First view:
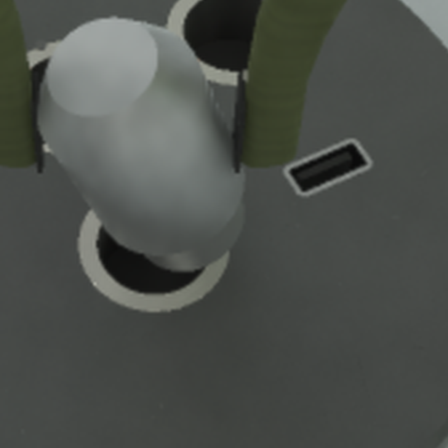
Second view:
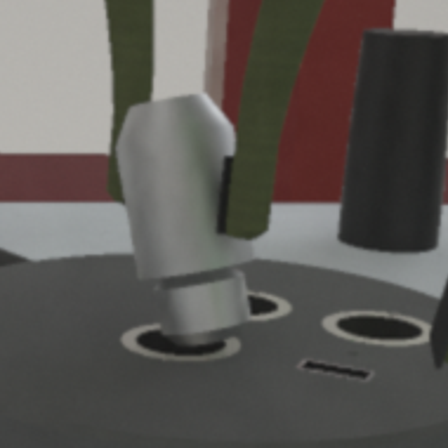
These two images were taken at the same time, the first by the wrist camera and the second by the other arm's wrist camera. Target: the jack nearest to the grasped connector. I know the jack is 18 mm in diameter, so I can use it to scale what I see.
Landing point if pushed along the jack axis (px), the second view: (208, 348)
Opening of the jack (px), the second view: (180, 341)
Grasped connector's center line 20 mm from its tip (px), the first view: (157, 165)
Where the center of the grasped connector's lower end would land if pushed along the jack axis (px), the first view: (192, 232)
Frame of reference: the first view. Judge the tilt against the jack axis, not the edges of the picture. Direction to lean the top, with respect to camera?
Away from the camera.
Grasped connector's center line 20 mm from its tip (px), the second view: (191, 237)
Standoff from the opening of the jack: 2 mm
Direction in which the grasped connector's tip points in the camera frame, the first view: [0.28, 0.51, 0.81]
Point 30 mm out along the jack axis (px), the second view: (189, 191)
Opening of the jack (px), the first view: (154, 243)
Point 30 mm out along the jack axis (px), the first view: (156, 135)
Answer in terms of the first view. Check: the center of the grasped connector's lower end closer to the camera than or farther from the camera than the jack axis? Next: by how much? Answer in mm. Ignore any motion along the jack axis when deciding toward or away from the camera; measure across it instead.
2 mm farther
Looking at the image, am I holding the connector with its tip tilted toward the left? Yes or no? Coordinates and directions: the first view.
No
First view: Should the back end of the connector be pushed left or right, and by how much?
Right, 16°
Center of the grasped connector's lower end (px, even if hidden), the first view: (192, 226)
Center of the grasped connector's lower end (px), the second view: (208, 339)
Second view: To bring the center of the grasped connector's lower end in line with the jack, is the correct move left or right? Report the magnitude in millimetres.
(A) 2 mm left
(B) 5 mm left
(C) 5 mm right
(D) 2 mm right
B
